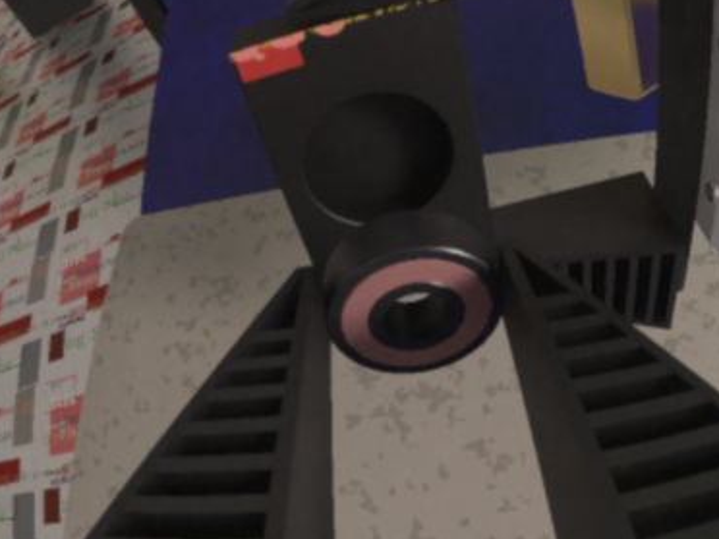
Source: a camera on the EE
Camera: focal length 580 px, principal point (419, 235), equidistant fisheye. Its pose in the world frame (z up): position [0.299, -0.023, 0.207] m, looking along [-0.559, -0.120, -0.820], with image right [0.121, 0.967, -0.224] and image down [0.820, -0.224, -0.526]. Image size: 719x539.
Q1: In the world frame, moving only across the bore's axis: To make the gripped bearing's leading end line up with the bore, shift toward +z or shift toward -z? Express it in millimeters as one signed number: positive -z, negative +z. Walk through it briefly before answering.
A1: Move to the right ≈ 0.4 mm, along [-0.12, 0.99, -0.11]
Move away from the viewer ≈ -9.3 mm, along [0.28, -0.07, -0.96]
z: 0.4 × -0.11 + -9.3 × -0.96 = 8.9 mm
So: -8.9
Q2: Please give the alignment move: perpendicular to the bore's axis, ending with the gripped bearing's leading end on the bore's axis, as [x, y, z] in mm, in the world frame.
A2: [-2.7, 1.0, 8.9]
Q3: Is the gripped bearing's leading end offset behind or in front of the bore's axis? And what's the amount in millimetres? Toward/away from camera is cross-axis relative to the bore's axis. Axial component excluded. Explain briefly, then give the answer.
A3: Leading end at (408, 278), bore at (379, 163)
Gap along the axis ≈ 23.6 mm
Pushed straight in, it lands at (387, 201)
Its miss has a component of 39.3 px away from the viewer
Scale that way ≈ 4.21 px/mm
Offset = 39.3 / 4.21 = 9.3 mm
So: 9.3 mm behind
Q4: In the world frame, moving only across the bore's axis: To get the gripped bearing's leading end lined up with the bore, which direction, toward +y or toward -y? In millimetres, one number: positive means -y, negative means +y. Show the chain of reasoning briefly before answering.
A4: Move to the right ≈ 0.4 mm, along [-0.12, 0.99, -0.11]
Move away from the viewer ≈ -9.3 mm, along [0.28, -0.07, -0.96]
y: 0.4 × 0.99 + -9.3 × -0.07 = 1.0 mm
So: -1.0
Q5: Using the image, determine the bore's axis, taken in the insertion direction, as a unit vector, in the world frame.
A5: [-0.95, -0.15, -0.27]
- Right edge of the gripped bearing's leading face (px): (490, 258)
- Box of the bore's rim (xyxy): [303, 93, 453, 224]
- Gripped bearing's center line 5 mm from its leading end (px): (413, 299)
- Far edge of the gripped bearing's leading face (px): (423, 332)
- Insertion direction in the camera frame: [-0.19, -0.61, 0.77]
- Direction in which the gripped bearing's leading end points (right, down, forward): [-0.15, -0.61, 0.78]
